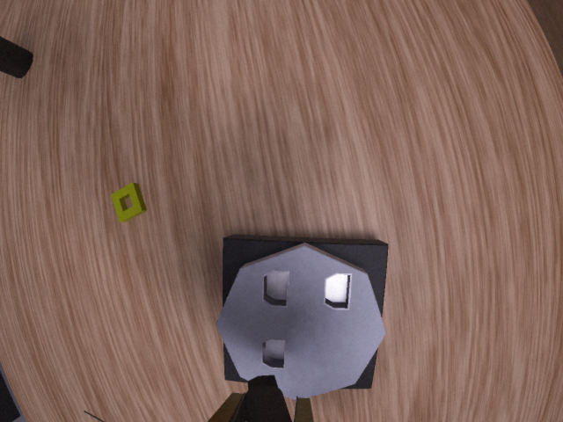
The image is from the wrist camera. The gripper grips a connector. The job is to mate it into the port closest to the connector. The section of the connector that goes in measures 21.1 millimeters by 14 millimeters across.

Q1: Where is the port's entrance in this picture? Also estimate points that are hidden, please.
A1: x=273, y=353
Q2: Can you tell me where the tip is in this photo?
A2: x=261, y=391
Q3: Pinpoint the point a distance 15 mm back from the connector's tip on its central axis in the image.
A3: x=264, y=407
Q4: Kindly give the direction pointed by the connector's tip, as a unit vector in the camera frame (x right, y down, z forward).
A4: [-0.17, 0.00, 0.99]
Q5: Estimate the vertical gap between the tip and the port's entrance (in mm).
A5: 44.2
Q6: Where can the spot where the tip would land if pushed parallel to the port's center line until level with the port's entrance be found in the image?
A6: x=272, y=354
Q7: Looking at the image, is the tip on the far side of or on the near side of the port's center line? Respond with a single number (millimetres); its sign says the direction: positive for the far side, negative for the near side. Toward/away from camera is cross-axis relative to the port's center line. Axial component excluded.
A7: 1.0
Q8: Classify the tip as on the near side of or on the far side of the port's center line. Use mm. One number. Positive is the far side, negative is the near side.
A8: 1.0
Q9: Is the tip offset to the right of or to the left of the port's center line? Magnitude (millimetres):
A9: 0.5 mm left
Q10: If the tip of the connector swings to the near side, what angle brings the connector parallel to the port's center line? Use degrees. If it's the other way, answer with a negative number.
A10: 4
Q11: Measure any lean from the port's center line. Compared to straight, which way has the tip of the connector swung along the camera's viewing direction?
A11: Away from the camera
